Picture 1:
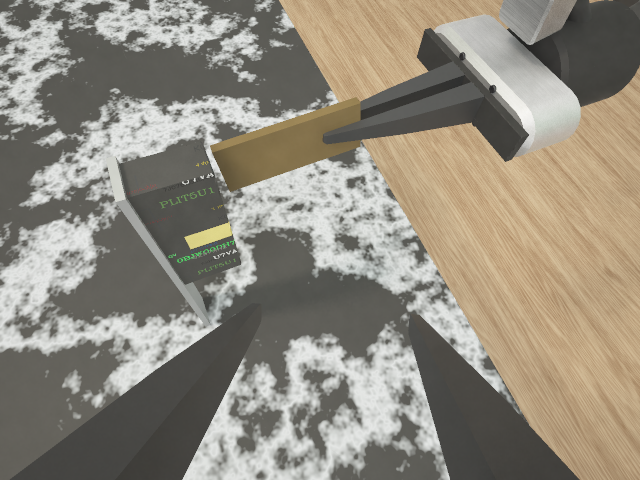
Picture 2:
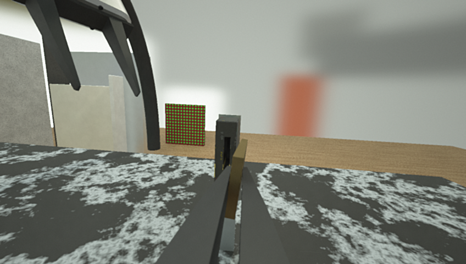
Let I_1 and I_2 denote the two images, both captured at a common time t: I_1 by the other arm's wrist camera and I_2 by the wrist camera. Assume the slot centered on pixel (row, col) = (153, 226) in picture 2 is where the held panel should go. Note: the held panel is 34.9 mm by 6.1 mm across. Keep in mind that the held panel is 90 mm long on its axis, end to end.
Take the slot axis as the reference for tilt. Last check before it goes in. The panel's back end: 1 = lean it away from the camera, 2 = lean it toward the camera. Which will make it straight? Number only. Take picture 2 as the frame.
1

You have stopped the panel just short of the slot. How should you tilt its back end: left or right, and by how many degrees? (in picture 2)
Right, 3°

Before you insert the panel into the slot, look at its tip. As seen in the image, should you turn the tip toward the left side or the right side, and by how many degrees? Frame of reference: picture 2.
The left side, 3 degrees

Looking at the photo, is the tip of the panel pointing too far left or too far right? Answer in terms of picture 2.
It's pointing too far right.

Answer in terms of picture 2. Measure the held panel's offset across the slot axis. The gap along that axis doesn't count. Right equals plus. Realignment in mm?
-16.1 mm

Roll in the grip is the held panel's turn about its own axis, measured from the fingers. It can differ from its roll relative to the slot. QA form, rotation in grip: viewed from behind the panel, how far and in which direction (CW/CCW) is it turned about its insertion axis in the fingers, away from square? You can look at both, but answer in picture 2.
5° CW

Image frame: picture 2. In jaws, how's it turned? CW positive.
+5°

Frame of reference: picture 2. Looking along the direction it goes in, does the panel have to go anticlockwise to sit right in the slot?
Yes
